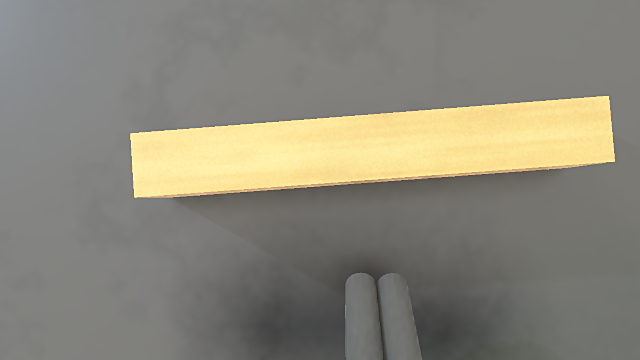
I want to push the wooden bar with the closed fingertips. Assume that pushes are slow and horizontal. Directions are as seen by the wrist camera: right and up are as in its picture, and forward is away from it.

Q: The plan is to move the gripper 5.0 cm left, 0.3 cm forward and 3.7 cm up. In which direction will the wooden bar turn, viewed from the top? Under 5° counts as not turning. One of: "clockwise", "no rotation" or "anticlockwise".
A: clockwise

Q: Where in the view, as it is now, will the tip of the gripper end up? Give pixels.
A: [195, 161]

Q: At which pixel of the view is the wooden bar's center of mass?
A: [365, 152]

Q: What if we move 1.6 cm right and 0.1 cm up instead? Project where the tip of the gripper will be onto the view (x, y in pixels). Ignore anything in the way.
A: [433, 293]

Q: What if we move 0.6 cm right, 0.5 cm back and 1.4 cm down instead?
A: [399, 352]
